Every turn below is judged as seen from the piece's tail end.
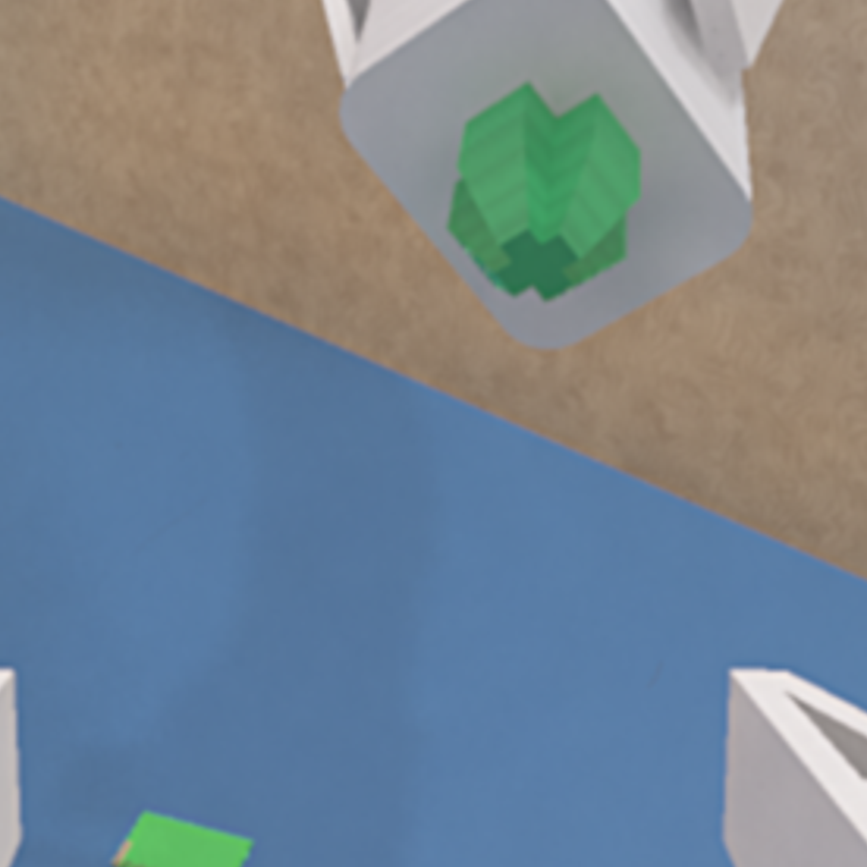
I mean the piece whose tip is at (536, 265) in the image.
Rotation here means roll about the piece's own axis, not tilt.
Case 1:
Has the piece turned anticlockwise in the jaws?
no
